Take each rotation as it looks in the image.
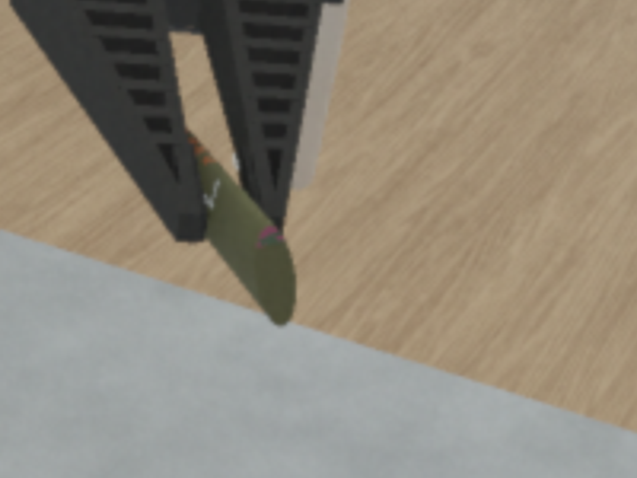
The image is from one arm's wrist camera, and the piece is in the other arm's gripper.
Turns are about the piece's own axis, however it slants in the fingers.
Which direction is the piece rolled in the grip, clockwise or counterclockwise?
Counterclockwise

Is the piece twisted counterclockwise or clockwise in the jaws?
Counterclockwise
